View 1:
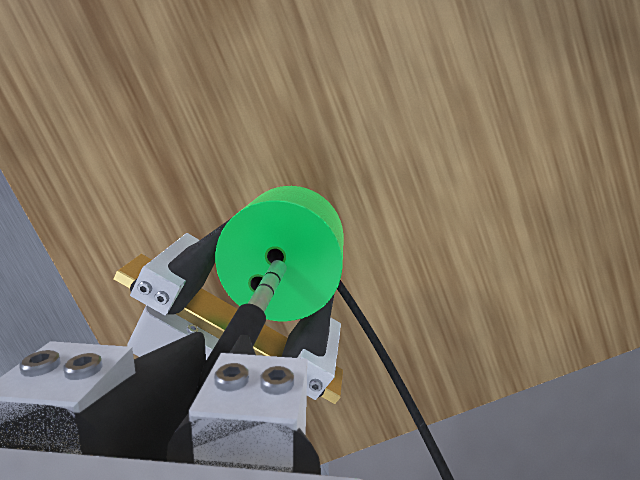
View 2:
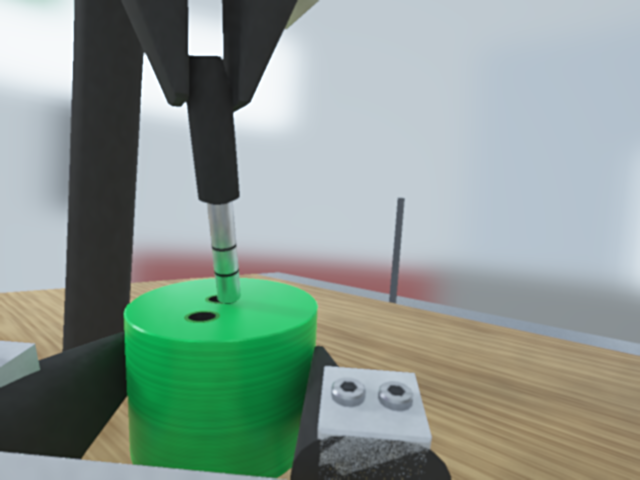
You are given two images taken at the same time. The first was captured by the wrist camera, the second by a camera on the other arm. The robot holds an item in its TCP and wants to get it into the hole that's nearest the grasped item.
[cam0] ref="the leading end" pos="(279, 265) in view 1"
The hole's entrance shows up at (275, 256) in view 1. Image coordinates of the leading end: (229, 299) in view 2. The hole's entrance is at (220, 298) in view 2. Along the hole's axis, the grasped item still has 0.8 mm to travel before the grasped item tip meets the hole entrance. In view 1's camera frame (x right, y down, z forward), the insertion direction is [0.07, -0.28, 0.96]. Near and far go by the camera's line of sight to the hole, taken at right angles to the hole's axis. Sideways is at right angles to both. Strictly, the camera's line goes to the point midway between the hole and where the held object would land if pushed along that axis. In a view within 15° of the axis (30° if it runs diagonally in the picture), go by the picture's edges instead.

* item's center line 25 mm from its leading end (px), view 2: (221, 215)
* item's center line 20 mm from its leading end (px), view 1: (262, 296)
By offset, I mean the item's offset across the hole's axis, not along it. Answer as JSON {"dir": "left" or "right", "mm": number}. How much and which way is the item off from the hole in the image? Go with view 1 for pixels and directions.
{"dir": "right", "mm": 3.1}
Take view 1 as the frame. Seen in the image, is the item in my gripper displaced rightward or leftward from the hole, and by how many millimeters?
Rightward, 3.1 mm
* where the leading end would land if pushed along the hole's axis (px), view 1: (279, 265)
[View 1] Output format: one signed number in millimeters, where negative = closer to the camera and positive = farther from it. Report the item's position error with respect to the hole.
2.3
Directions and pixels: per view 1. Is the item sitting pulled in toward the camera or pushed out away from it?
Pushed out away from the camera, 2.3 mm.
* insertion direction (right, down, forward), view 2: [-0.05, 0.98, 0.17]
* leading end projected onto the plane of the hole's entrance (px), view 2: (229, 302)
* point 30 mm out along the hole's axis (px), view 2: (220, 192)
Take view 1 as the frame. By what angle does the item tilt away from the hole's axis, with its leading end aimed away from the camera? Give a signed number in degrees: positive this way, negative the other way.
-15.9
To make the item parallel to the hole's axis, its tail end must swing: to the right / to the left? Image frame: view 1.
right
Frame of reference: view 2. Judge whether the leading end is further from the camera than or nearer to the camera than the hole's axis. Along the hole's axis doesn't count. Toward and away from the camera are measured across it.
nearer
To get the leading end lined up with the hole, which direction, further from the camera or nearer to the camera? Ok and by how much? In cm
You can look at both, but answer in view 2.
0.30 cm further
